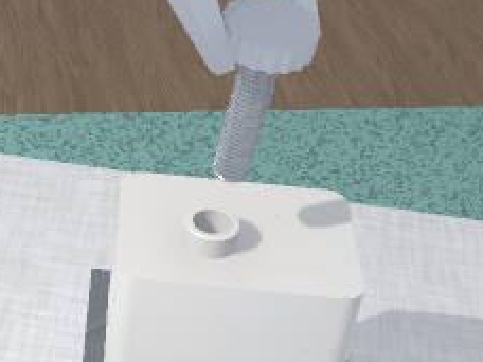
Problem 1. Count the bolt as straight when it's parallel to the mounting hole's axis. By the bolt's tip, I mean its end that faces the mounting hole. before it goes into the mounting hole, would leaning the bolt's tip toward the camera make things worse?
no

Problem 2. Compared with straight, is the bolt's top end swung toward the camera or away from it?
The top end is swung toward the camera.

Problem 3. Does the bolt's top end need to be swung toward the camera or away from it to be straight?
The top end needs to be swung away from the camera.

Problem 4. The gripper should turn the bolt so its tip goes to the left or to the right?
So the tip goes to the right.

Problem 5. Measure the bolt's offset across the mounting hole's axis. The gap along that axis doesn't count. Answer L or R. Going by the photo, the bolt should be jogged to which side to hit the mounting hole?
L

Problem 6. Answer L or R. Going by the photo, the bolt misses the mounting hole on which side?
R

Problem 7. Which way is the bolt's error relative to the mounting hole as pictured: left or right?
Right
